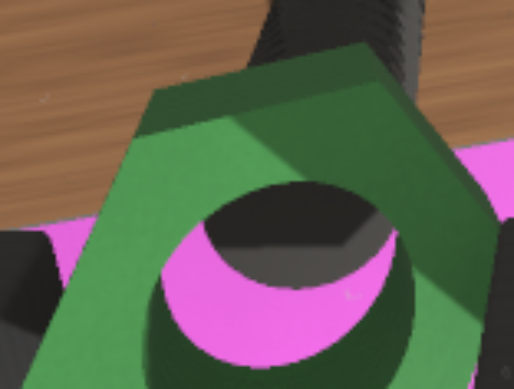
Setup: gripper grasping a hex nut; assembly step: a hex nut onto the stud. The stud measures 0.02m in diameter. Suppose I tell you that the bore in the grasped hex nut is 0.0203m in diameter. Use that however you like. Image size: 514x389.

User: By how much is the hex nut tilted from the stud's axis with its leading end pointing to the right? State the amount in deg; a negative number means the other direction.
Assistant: -5
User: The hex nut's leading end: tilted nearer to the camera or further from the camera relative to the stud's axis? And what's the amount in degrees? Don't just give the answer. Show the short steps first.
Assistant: Leading end at (282, 244)
10 mm back along its center line: (282, 286)
If it were straight, that would be at (263, 319)
The difference has a component of 32.2 px nearer to the camera
At about 11.62 px/mm, that's 32.2 / 11.62 = 2.8 mm
Its tail end leans asin(2.8 / 10) = 16° that way, so its leading end points further from the camera
=> Further, 16°
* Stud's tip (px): (302, 199)
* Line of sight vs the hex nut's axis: 18°
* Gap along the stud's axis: 7.2 mm
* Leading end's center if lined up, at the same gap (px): (291, 246)
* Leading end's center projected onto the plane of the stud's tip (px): (294, 198)
